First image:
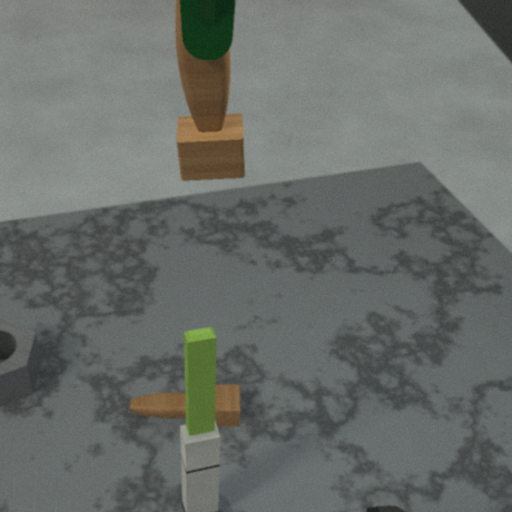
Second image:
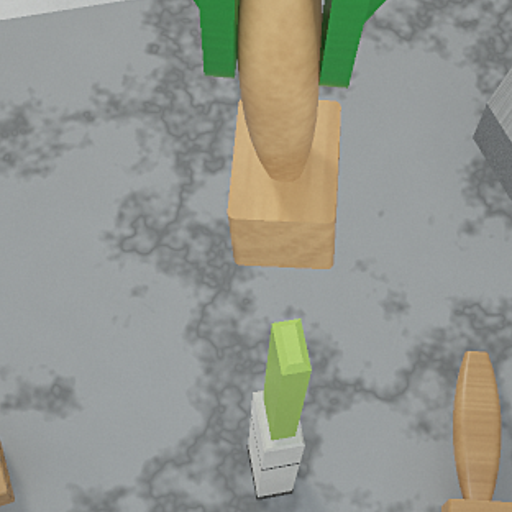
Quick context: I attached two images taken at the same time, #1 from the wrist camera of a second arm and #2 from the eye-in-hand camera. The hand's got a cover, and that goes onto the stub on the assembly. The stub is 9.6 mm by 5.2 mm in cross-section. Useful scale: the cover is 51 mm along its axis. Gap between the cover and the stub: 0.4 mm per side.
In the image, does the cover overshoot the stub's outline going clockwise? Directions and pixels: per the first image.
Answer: Yes.
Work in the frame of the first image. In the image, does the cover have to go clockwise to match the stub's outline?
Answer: No.
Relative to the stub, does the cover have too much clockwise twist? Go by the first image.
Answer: Yes.
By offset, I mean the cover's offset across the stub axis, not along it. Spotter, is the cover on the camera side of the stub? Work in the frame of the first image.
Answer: Yes
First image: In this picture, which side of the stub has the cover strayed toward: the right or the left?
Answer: It has strayed toward the right.
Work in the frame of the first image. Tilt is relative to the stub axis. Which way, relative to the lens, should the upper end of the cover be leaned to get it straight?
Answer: Away from the lens
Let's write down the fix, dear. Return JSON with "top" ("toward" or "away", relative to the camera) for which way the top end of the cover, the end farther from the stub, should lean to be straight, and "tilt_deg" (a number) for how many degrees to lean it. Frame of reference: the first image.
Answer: {"top": "away", "tilt_deg": 4}
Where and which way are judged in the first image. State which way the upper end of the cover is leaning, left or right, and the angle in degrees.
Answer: Left, 5 degrees
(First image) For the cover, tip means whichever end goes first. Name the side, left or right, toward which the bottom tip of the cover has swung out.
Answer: right
